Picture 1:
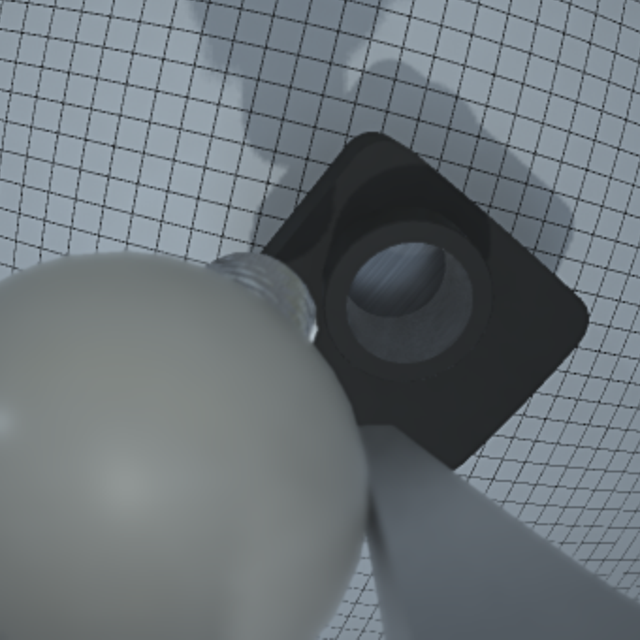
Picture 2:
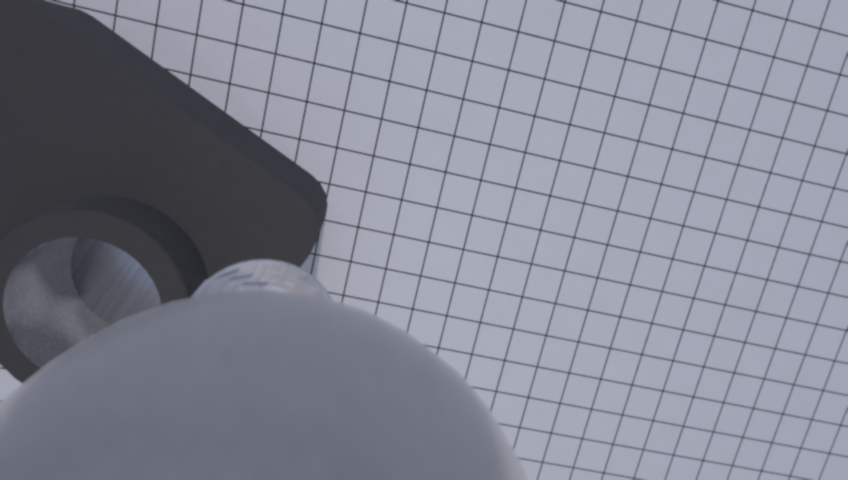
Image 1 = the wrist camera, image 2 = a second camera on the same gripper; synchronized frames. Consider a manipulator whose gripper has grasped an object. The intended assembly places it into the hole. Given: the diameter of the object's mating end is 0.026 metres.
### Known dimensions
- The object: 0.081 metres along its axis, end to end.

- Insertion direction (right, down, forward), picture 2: [-0.07, -0.23, 0.97]
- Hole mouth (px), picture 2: [83, 311]
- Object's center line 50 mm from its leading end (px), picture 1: [148, 455]
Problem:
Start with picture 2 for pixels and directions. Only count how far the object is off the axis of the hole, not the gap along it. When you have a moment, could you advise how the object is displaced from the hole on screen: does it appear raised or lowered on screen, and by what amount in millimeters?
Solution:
Lowered, 1.0 mm
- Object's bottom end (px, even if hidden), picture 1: [250, 314]
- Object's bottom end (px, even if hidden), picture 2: [262, 330]
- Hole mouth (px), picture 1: [410, 305]
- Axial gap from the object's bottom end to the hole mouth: 8.7 mm
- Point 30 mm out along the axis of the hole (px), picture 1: [440, 372]
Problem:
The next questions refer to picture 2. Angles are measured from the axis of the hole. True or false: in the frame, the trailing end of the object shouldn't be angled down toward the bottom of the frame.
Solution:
True
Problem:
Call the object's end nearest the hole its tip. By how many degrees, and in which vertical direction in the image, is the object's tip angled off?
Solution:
2° up
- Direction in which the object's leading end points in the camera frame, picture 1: [0.21, -0.16, 0.96]
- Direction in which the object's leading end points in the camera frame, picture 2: [-0.21, -0.26, 0.94]
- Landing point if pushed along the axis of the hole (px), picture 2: [270, 312]
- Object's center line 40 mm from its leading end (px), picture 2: [256, 472]
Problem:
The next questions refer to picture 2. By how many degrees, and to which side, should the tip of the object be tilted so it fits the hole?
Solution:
8° to the right
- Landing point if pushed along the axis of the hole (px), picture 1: [254, 298]
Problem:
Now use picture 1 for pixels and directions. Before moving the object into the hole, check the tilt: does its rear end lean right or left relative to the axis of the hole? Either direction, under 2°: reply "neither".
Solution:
Left
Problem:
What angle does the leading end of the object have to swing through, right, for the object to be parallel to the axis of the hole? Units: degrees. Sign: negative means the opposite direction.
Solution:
-8
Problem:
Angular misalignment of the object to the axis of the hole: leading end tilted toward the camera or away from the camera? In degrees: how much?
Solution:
Away, 3°
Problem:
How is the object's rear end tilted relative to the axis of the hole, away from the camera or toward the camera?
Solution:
Toward
